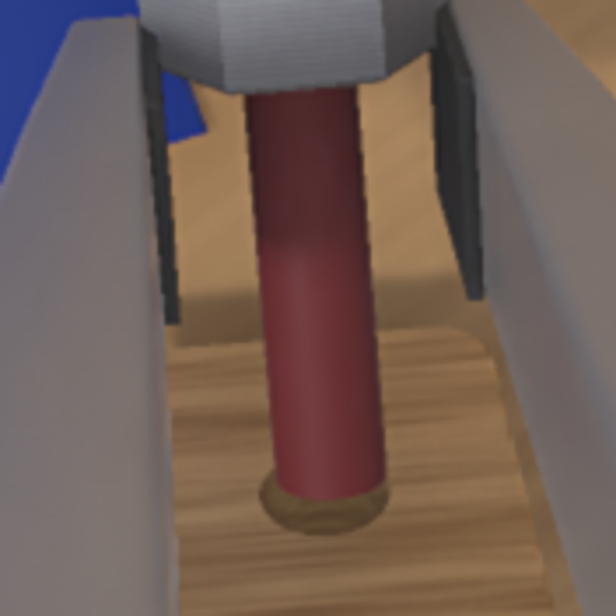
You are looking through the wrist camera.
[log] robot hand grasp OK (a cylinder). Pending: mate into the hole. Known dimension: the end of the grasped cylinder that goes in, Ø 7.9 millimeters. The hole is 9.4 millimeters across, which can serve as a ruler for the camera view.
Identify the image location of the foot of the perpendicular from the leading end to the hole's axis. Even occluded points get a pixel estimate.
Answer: (322, 465)
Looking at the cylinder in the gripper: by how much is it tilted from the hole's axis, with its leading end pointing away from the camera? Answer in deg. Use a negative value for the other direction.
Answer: -15
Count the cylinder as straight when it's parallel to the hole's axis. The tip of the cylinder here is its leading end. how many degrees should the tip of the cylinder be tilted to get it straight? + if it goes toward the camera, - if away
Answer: -15°
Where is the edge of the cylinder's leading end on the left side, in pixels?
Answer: (275, 479)
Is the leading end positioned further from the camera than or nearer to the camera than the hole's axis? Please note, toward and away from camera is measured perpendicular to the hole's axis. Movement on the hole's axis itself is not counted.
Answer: Nearer
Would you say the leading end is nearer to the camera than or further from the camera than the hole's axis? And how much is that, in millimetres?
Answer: Nearer, 1 mm
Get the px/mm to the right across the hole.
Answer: 14.0
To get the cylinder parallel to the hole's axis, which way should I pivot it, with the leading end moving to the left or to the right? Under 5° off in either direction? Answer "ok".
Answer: ok
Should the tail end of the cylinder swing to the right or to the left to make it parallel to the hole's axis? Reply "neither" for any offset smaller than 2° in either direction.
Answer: neither
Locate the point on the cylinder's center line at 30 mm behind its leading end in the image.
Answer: (298, 68)
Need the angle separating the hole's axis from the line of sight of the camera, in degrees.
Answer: 51°
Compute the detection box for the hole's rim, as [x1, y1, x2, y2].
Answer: [259, 451, 390, 536]
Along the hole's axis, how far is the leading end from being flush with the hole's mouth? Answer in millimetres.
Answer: 2 mm
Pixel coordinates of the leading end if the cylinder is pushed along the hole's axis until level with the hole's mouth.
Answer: (333, 503)
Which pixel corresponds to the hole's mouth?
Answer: (324, 492)
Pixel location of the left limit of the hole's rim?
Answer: (259, 496)
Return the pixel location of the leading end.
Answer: (331, 476)
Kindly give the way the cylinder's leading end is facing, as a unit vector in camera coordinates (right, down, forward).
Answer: [0.09, 0.98, 0.20]
